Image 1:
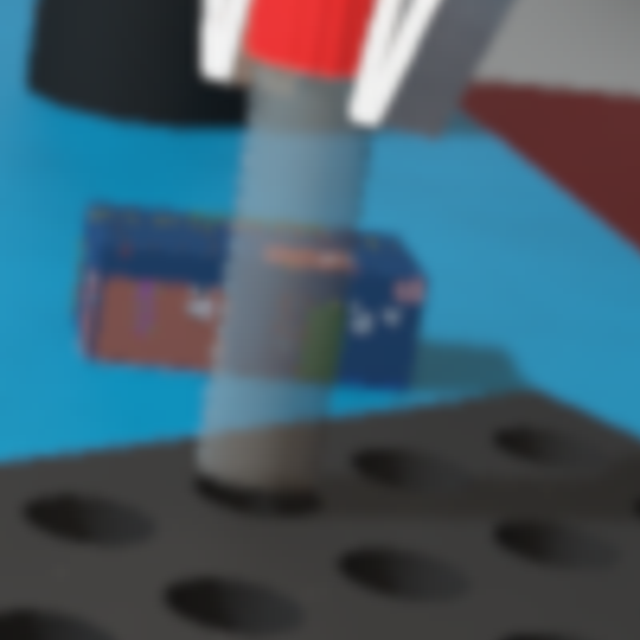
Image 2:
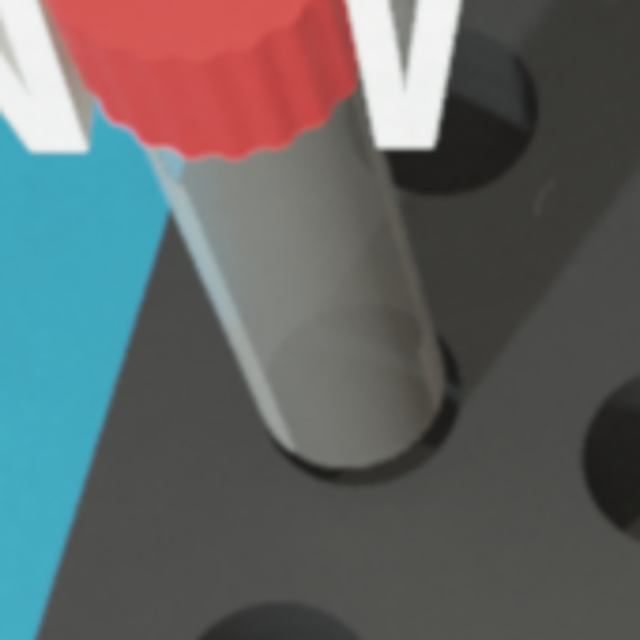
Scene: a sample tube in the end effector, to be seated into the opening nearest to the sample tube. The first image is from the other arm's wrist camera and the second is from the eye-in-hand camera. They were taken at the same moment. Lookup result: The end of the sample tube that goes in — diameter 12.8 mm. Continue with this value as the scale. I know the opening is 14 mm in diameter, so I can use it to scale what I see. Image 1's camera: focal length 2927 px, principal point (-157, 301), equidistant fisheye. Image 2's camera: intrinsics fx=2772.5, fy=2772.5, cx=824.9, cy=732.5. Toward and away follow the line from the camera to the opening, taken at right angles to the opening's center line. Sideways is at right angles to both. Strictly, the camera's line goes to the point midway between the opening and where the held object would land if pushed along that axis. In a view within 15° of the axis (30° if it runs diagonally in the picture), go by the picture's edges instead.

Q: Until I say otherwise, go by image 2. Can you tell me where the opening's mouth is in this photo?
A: (361, 394)

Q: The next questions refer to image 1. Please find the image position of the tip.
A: (256, 475)

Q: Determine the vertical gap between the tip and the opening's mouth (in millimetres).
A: 2.1 mm

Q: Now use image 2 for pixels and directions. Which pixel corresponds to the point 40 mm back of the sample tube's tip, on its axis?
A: (244, 82)

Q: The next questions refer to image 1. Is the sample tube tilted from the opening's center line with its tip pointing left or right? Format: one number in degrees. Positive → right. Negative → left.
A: 0

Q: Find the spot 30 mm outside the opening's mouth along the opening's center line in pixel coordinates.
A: (302, 224)

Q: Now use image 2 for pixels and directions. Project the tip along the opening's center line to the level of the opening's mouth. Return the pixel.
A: (357, 400)

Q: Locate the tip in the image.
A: (352, 387)

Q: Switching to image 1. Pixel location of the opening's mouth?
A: (258, 493)

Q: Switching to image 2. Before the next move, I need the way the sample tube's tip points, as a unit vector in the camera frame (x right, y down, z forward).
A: [-0.01, 0.30, 0.95]

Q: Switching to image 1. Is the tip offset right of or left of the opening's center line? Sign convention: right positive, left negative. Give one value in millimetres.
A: -0.5

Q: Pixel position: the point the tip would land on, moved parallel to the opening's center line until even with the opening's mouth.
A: (253, 493)

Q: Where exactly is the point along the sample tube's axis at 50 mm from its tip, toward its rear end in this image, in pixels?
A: (328, 17)
